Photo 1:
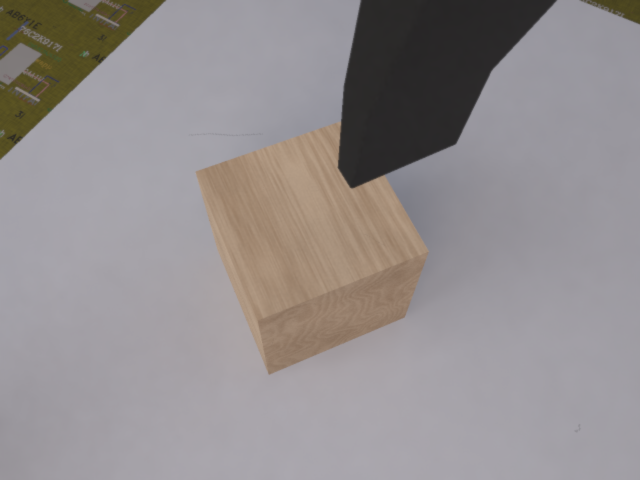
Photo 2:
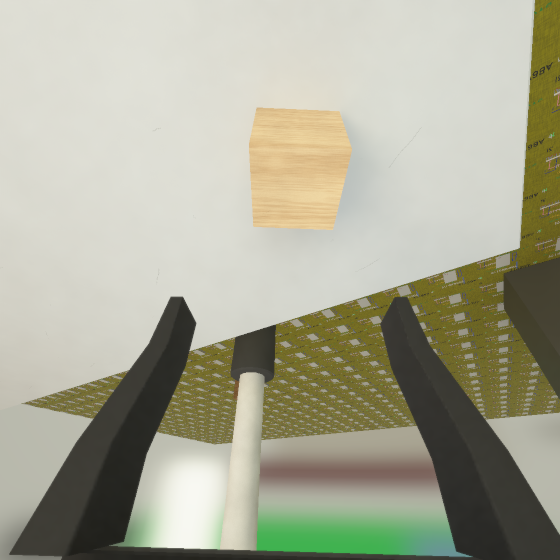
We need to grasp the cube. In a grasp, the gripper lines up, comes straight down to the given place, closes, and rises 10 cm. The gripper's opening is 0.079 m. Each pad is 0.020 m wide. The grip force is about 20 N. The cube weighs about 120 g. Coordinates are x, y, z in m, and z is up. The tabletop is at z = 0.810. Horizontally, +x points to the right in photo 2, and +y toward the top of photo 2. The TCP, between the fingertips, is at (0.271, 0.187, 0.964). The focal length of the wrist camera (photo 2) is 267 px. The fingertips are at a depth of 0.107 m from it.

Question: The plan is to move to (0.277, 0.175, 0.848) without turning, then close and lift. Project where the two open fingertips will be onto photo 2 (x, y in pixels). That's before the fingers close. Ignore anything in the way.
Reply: (241, 184) and (352, 183)

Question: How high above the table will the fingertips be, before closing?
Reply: 0.038 m

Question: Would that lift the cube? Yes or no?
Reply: Yes

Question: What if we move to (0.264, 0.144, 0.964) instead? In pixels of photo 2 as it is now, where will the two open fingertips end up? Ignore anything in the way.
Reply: (199, 355) and (348, 356)

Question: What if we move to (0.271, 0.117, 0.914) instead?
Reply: (231, 305) and (340, 306)
